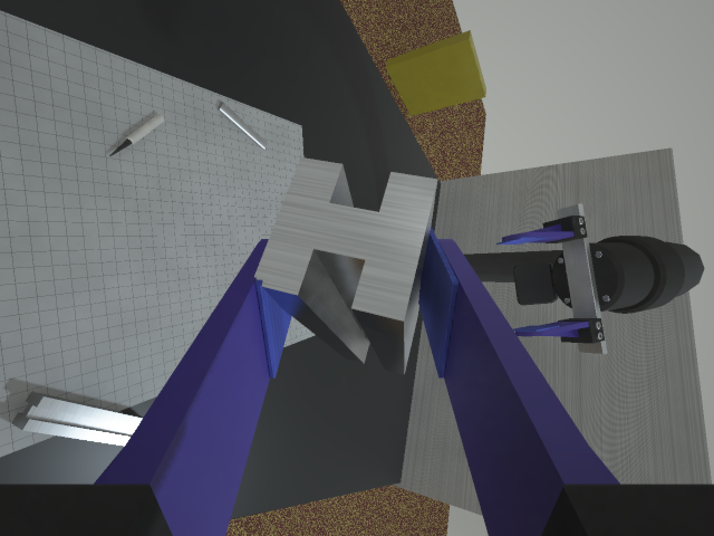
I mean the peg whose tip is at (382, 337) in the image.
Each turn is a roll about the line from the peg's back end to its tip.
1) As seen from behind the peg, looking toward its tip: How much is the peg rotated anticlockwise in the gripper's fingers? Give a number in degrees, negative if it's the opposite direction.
-16
